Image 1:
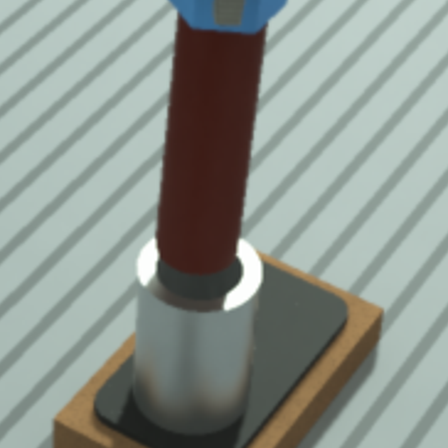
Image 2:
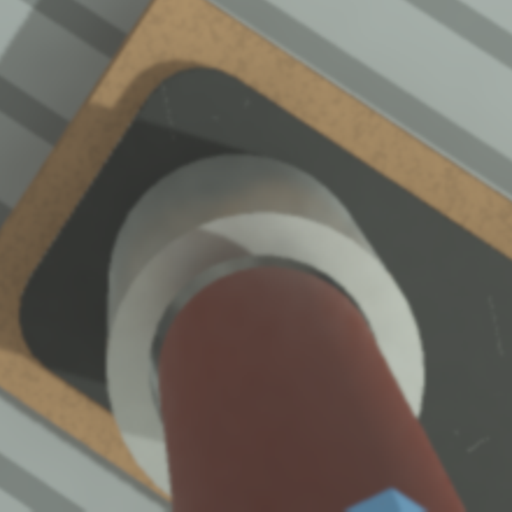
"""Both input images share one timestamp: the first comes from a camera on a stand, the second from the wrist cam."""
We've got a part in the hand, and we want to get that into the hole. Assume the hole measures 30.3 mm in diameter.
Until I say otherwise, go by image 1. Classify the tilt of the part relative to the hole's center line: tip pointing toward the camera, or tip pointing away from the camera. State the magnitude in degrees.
1° toward
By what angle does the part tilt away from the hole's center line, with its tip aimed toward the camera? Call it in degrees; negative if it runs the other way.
1
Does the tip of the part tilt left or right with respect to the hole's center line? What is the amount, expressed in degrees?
2° left
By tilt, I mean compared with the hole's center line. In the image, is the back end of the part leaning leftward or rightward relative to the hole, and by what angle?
Rightward, 2°
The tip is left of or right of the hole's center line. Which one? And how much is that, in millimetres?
2 mm left
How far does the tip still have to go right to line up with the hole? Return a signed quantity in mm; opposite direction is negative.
2
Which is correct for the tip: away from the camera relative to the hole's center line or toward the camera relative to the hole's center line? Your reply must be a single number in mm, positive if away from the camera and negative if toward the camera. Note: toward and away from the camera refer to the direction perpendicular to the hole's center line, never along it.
0
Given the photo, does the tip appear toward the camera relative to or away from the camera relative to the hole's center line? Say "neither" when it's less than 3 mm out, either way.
neither
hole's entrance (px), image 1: [199, 268]
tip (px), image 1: [196, 250]
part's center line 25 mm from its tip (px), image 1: [202, 192]
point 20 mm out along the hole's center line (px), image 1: [202, 223]
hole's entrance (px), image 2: [264, 371]
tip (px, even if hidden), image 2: [268, 373]
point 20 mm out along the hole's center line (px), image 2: [275, 410]
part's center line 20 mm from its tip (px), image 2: [282, 420]
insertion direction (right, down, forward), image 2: [0.06, 0.03, 1.00]
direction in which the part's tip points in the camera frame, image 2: [0.04, -0.01, 1.00]
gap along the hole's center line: 8 mm
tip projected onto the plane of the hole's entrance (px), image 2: [263, 358]
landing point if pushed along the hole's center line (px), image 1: [194, 268]
